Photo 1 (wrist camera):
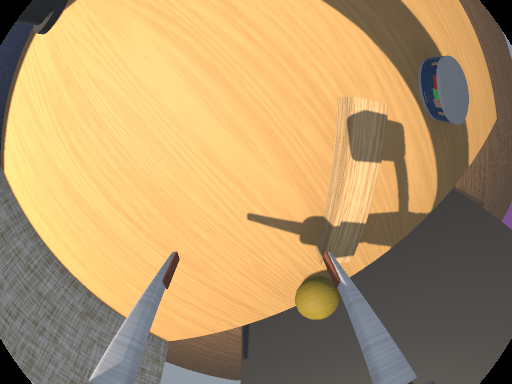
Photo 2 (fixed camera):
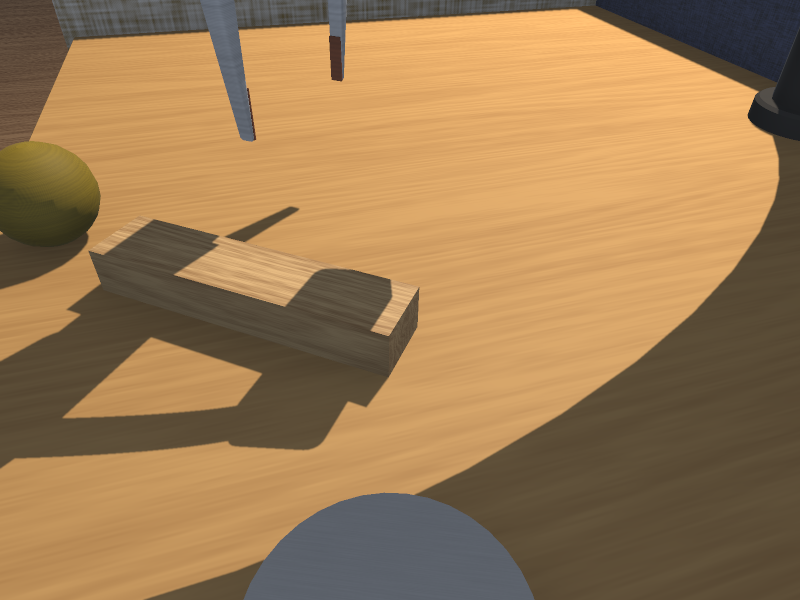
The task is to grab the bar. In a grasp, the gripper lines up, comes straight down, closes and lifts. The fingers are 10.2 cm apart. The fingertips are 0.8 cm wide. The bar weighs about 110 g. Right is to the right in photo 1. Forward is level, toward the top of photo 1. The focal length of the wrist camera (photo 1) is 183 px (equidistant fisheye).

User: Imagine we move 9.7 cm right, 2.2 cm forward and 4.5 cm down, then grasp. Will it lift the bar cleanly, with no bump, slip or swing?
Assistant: No.

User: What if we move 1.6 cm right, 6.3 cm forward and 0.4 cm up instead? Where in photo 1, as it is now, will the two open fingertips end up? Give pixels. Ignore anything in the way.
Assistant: (180, 169) and (369, 172)

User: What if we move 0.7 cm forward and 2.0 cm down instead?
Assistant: (184, 230) and (317, 230)

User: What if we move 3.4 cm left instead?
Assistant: (139, 250) and (276, 258)

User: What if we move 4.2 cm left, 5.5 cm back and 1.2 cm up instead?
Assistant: (150, 301) and (263, 312)

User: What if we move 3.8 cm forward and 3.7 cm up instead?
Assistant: (136, 248) and (364, 247)

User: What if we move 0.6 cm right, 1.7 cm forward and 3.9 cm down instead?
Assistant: (195, 207) and (319, 207)
